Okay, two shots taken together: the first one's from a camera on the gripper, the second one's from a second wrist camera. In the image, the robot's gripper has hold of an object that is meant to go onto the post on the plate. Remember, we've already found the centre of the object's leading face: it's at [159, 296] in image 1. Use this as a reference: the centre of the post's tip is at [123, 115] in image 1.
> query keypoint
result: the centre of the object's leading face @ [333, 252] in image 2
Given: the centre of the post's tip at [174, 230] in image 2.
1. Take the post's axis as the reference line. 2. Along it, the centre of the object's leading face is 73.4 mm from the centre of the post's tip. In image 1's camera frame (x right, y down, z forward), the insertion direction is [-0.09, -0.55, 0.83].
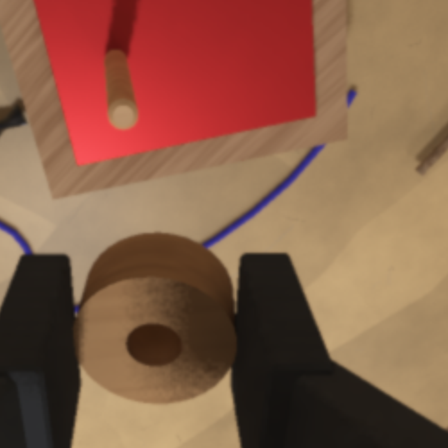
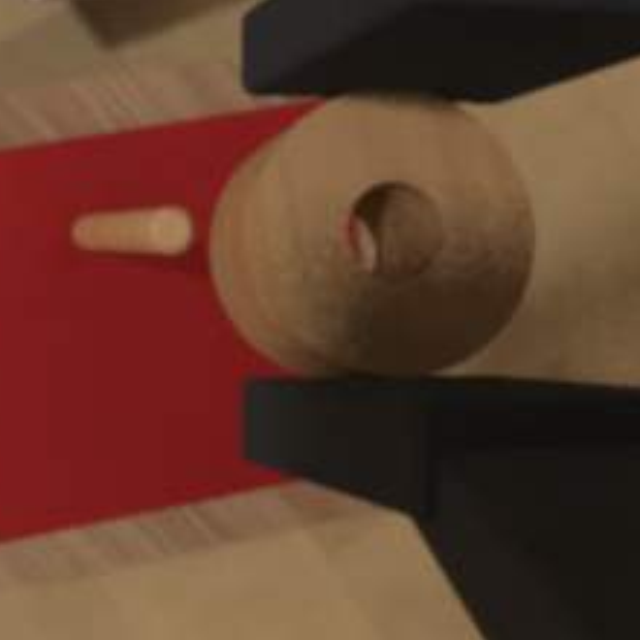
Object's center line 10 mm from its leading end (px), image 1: [155, 335]
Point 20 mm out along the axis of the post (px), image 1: [127, 141]
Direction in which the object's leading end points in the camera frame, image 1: [0.06, -0.59, 0.80]
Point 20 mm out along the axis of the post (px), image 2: [216, 230]
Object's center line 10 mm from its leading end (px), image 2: [382, 235]
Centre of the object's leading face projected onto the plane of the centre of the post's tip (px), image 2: [127, 245]
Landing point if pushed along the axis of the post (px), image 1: [134, 146]
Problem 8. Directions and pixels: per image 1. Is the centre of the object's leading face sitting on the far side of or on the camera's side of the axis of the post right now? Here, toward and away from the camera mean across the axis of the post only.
Far side
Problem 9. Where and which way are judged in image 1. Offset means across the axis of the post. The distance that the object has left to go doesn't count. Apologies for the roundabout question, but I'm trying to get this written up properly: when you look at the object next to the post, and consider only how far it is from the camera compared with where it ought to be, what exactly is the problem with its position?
It's too far from the camera
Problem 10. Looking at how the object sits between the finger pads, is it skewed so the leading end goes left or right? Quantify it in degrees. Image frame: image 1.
Right, 4.2°
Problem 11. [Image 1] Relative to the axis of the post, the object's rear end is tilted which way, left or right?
Left
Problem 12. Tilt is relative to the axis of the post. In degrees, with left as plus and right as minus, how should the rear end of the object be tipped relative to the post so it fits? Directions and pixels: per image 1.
-9.2°
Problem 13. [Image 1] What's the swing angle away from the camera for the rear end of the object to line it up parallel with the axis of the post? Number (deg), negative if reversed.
-2.1
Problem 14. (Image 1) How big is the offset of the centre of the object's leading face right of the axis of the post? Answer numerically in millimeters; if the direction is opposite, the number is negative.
1.5
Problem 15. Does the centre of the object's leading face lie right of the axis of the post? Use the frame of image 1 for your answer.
Yes
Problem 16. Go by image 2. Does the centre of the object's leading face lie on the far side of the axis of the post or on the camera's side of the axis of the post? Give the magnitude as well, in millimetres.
Camera's side, 8.0 mm
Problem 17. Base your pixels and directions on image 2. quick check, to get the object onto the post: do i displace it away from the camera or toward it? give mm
away from the camera, 8.0 mm
